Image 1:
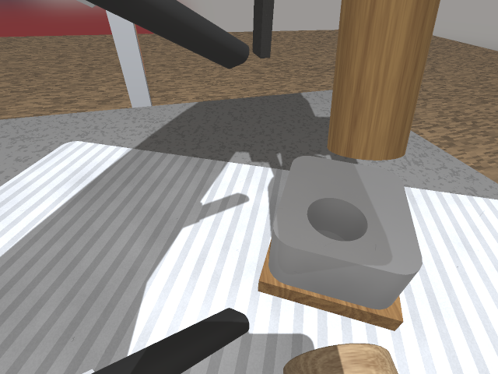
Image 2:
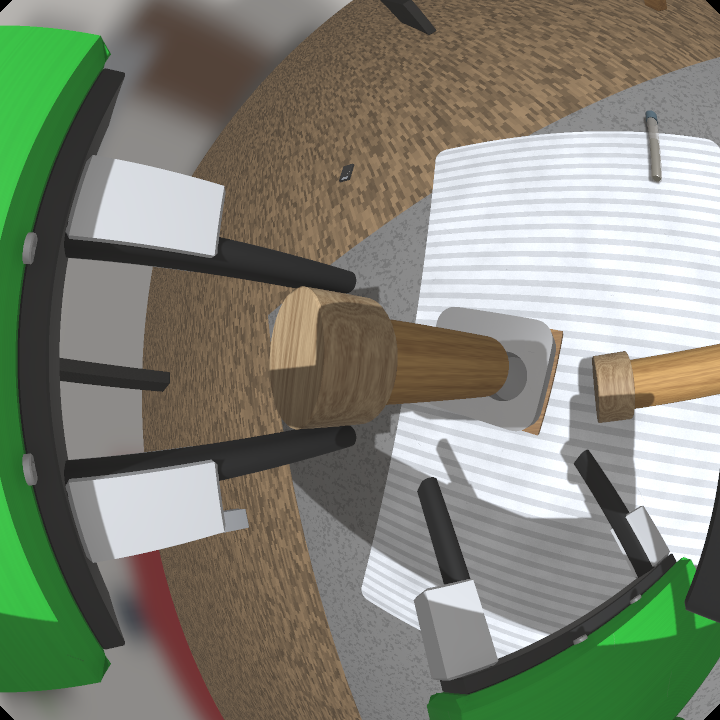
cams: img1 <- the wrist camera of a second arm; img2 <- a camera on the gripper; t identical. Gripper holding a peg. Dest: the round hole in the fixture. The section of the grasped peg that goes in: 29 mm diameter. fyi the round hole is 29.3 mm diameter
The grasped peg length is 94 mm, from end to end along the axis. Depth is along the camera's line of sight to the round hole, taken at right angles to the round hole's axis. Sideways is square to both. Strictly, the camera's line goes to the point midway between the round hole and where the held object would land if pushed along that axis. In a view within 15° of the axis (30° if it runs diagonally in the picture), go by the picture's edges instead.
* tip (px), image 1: (364, 148)
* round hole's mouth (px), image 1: (336, 217)
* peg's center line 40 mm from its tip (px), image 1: (382, 33)
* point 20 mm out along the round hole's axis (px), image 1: (347, 186)
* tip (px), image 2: (482, 366)
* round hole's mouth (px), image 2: (503, 376)
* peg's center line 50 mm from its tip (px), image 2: (407, 362)
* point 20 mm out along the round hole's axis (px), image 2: (494, 373)
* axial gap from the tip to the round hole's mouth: 39.0 mm
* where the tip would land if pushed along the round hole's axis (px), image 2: (501, 373)
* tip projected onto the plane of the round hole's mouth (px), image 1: (340, 216)
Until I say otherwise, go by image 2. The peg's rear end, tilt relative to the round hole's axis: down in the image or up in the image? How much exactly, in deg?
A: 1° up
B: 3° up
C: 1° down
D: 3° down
D
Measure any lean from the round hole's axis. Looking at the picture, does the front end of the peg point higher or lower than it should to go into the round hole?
higher
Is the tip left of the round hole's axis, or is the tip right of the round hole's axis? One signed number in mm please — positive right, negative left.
-0.9
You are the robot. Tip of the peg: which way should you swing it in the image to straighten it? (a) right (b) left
b
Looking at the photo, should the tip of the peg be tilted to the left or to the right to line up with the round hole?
To the left.
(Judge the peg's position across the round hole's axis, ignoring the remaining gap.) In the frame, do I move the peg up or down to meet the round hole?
down
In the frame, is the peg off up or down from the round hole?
up
